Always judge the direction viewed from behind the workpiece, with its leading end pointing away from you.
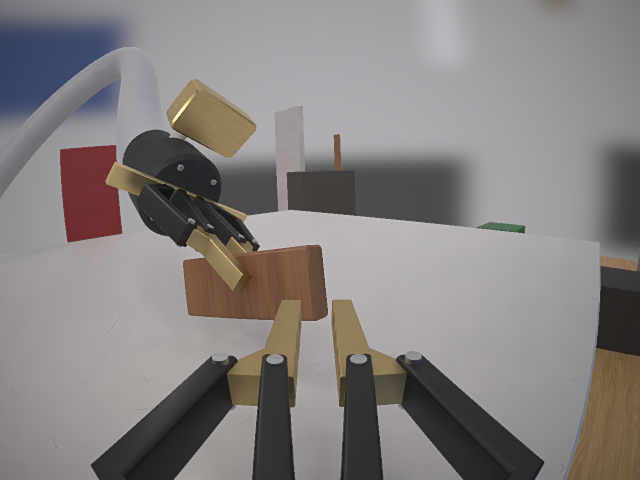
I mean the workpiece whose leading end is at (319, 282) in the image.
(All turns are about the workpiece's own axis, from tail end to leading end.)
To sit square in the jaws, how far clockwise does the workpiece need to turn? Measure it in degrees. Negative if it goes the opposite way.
-12
